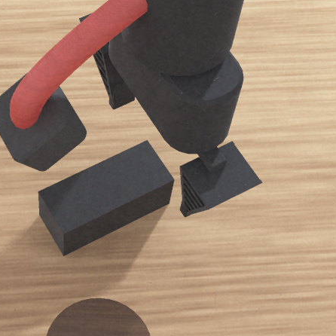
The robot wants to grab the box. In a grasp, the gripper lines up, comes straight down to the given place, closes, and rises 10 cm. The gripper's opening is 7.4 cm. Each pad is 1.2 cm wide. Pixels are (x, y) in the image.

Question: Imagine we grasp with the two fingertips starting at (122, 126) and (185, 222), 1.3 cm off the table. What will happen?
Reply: It's held firmly, and lifts cleanly.
